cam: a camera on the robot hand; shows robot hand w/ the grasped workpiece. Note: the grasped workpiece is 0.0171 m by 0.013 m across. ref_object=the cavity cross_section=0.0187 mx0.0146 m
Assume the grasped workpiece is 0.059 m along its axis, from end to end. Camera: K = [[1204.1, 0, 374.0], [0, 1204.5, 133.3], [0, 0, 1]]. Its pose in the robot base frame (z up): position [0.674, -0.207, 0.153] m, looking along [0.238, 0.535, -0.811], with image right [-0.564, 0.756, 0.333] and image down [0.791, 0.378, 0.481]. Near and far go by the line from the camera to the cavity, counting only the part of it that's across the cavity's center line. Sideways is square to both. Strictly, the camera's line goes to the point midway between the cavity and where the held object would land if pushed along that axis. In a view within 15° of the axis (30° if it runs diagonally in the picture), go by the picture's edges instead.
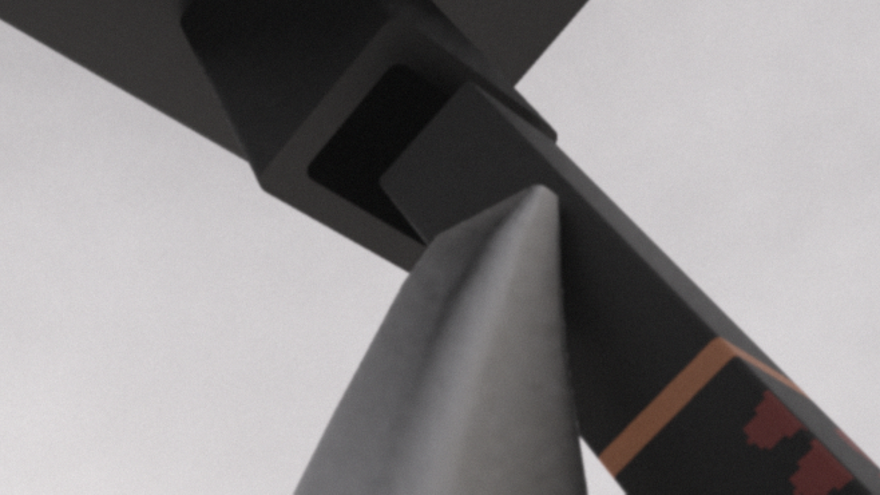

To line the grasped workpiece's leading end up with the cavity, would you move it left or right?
left

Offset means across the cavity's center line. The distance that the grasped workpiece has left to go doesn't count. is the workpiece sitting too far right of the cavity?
yes

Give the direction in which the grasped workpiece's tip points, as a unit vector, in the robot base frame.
[-0.02, -0.21, -0.98]

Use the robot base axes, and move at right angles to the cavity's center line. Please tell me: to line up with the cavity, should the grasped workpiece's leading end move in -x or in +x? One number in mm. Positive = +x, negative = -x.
3.4

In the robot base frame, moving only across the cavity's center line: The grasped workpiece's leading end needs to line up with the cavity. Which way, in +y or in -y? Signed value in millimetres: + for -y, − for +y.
3.0

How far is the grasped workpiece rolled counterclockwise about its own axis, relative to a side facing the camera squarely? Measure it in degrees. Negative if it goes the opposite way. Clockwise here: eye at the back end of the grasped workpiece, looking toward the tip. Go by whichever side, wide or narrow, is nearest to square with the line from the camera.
10

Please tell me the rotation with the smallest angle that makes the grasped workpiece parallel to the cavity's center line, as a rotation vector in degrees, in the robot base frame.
[12, -1, 0]

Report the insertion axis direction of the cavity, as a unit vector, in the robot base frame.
[0.00, 0.00, -1.00]

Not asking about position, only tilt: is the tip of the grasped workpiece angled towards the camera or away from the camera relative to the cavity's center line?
towards

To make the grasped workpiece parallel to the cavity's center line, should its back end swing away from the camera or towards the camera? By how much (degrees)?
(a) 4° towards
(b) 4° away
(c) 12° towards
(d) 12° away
c

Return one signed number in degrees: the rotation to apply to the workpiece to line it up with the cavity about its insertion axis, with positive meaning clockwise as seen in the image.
-2

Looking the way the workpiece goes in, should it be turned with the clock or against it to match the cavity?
Against it
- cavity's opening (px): (414, 159)
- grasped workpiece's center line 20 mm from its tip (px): (586, 291)
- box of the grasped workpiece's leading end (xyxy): [381, 83, 545, 225]
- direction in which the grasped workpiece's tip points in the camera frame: [-0.47, -0.57, 0.68]
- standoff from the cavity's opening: 2.9 mm
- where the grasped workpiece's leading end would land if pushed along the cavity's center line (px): (455, 144)
